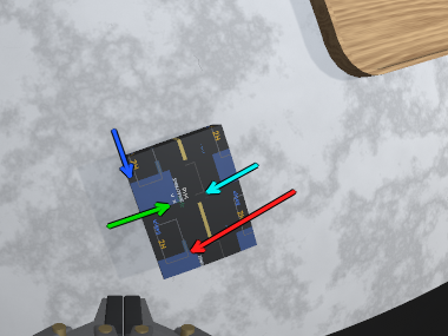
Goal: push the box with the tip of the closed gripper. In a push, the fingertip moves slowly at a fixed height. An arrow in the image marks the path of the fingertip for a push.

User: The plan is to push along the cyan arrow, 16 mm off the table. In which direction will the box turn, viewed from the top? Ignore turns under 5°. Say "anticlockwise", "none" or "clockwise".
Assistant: none

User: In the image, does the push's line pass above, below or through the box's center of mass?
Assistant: Through it

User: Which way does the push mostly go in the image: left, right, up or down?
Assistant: left

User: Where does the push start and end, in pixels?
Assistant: From (256, 165) to (208, 191)
